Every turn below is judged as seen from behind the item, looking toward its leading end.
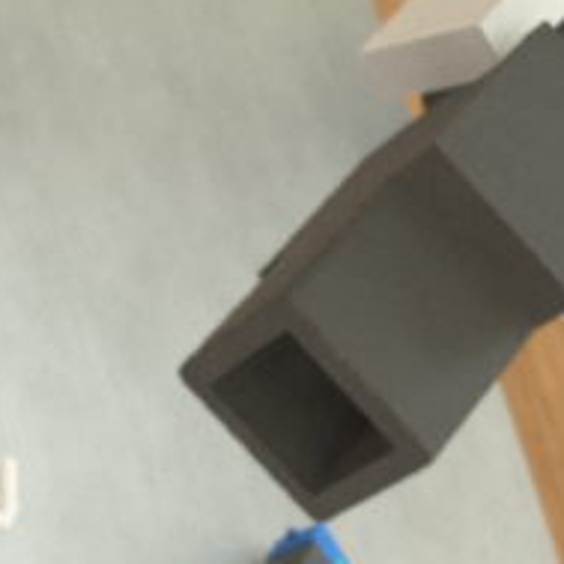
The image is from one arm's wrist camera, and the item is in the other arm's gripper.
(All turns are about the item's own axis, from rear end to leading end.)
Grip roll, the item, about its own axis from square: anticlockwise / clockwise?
clockwise

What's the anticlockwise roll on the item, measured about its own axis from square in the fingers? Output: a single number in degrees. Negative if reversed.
-16
